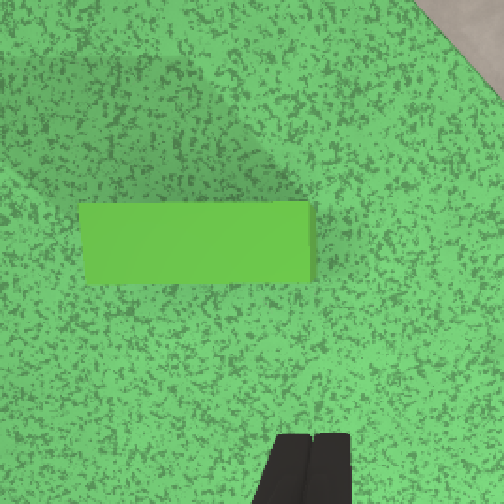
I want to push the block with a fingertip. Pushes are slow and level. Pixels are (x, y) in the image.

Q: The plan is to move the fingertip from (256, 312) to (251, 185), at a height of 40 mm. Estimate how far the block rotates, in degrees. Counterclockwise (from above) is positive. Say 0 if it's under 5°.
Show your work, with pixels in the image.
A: In the image, it goes mostly up.
The center of mass is at (211, 243). Projected to the push's height, it's at (203, 243).
The push's line passes right of the center of mass.
Pushing up, right of the center of mass, turns it counterclockwise.
Answer: 48
